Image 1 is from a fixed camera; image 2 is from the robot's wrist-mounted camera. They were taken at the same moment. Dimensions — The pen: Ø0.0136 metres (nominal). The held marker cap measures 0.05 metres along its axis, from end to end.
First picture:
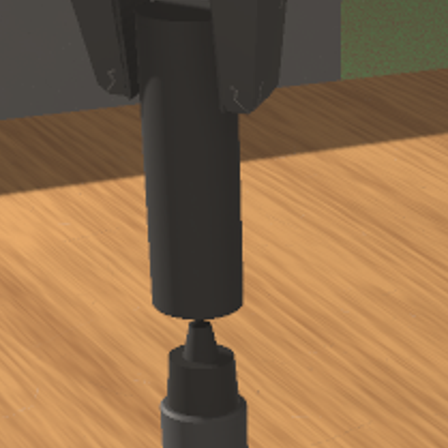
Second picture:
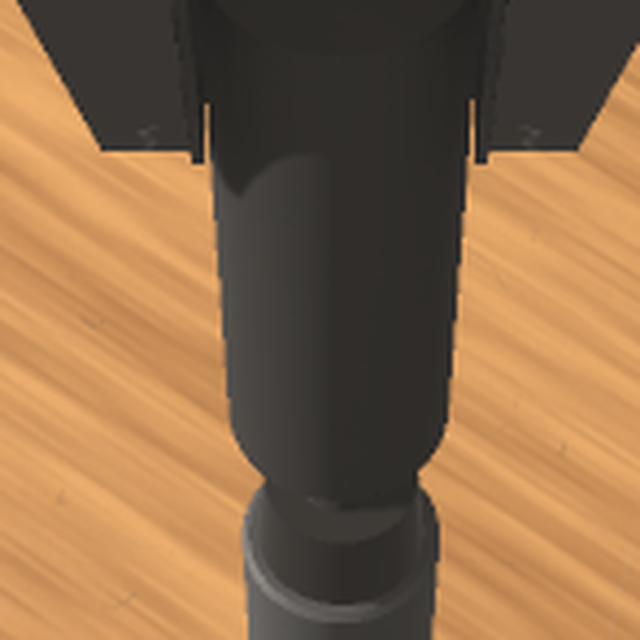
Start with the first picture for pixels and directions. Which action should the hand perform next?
It's lined up and straight, so push it straight on.
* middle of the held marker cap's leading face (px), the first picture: [198, 303]
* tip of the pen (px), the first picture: [200, 323]
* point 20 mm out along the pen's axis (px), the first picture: [195, 215]
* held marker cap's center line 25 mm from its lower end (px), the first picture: [192, 164]
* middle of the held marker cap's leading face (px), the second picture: [338, 407]
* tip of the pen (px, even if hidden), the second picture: [341, 434]
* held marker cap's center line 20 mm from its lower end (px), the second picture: [339, 250]
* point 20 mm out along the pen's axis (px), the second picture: [342, 283]
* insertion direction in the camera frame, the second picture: [0.00, 0.38, 0.92]
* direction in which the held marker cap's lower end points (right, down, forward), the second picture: [0.00, 0.38, 0.92]
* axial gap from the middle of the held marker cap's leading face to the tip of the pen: 3.9 mm
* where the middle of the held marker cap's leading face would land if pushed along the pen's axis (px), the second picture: [338, 434]
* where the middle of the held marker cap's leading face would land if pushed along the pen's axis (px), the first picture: [199, 323]

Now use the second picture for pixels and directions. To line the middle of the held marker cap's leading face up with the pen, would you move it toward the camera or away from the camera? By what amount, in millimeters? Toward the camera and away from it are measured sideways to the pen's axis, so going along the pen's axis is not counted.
0.0 mm
